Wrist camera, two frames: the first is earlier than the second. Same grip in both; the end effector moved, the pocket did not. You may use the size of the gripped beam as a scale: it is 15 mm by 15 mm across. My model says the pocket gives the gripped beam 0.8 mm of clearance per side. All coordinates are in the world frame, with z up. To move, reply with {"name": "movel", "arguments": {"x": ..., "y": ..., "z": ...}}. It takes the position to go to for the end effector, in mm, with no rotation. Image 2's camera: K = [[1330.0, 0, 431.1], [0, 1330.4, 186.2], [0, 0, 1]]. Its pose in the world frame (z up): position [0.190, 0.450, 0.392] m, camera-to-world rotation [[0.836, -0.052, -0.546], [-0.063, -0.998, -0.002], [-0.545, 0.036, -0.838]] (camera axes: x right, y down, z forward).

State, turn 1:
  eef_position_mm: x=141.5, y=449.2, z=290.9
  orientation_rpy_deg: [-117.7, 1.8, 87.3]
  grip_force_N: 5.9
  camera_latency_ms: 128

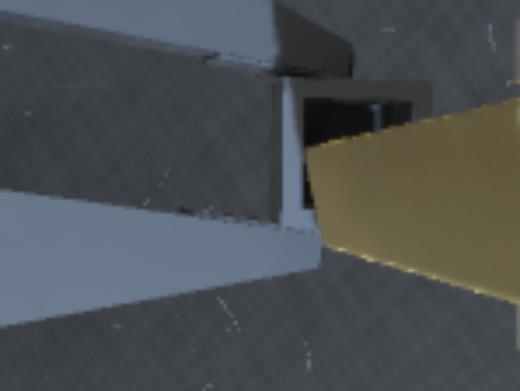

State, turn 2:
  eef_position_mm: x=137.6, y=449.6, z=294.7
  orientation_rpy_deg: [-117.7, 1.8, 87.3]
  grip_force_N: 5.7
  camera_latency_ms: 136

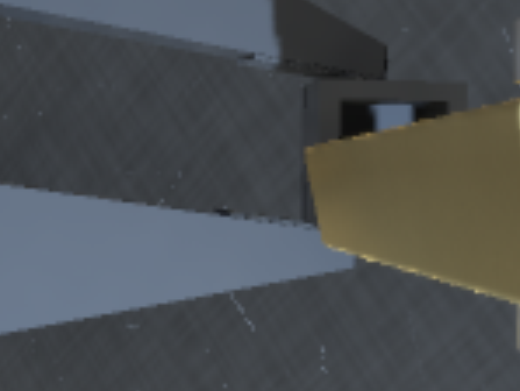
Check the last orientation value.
[-117.7, 1.8, 87.3]
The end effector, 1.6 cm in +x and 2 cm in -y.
{"name": "movel", "arguments": {"x": 153.6, "y": 429.6, "z": 294.7}}
